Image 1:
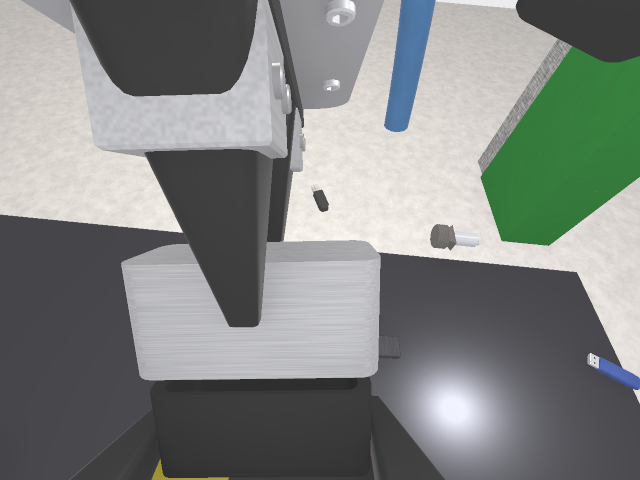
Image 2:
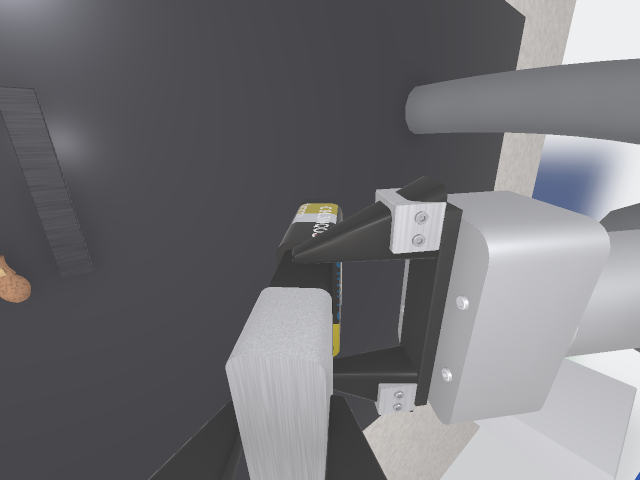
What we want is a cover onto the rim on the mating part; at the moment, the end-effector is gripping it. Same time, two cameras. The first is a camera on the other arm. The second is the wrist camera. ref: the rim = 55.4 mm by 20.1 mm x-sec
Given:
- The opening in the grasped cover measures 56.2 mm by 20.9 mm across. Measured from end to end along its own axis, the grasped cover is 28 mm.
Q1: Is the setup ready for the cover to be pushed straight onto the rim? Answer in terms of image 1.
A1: Yes. It's lined up and straight, so slide it straight on.

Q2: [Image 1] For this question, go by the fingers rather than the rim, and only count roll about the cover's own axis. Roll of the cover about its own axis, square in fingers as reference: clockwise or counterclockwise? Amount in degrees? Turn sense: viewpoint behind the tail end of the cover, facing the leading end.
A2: 0°

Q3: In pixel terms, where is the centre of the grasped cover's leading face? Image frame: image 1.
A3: (264, 351)

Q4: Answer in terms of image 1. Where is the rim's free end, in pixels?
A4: (265, 368)

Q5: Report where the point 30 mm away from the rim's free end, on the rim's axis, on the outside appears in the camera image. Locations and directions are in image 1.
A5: (258, 262)

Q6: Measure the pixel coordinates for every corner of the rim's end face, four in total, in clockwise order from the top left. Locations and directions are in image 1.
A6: (183, 349), (361, 346), (373, 392), (144, 395)

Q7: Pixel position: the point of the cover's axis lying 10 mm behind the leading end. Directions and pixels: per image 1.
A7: (262, 317)

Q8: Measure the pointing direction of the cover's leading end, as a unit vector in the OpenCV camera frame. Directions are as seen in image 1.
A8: [0.02, 0.98, 0.20]

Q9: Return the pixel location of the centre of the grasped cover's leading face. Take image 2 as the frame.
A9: (299, 357)

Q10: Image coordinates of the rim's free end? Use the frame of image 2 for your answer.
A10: (302, 347)

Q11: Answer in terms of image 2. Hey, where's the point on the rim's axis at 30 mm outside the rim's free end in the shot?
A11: (285, 429)

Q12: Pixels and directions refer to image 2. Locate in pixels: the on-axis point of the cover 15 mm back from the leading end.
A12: (292, 396)

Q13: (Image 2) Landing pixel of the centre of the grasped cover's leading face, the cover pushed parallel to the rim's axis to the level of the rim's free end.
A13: (302, 347)

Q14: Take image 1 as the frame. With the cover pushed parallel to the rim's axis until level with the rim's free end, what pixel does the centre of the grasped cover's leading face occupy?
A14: (265, 368)
